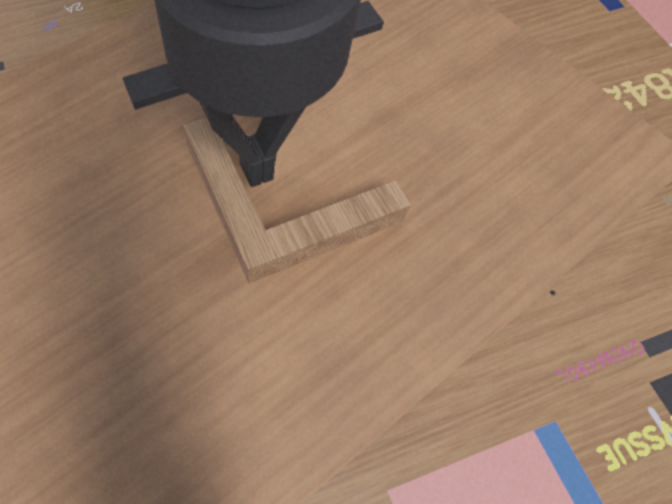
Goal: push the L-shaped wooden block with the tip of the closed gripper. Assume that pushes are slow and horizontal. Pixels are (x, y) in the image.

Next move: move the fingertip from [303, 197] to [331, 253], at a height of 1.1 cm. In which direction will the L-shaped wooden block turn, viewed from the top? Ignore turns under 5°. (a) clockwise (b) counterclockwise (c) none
a

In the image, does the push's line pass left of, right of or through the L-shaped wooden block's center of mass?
Right of it

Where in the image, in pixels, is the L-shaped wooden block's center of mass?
[275, 209]

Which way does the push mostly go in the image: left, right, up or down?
down
